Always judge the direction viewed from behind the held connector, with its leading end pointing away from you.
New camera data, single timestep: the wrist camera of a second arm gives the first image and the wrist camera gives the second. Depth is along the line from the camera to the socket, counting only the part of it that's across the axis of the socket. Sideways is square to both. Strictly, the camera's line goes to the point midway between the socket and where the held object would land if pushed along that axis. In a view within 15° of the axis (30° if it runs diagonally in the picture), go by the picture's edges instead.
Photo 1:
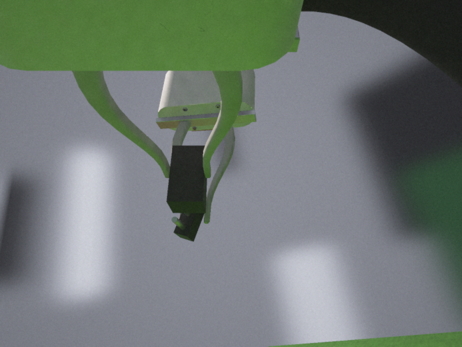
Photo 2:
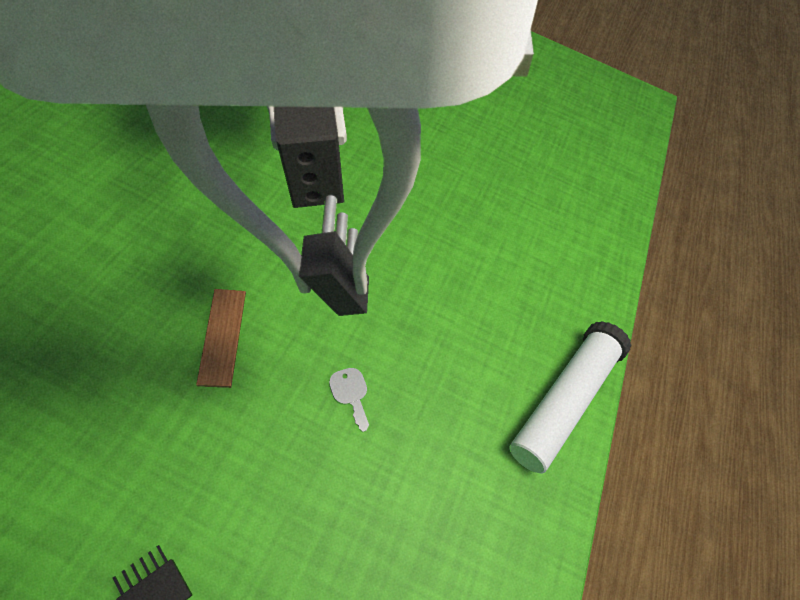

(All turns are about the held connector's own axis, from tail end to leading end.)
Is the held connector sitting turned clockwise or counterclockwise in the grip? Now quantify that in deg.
Counterclockwise, 16°
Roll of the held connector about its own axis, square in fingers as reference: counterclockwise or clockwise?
Counterclockwise
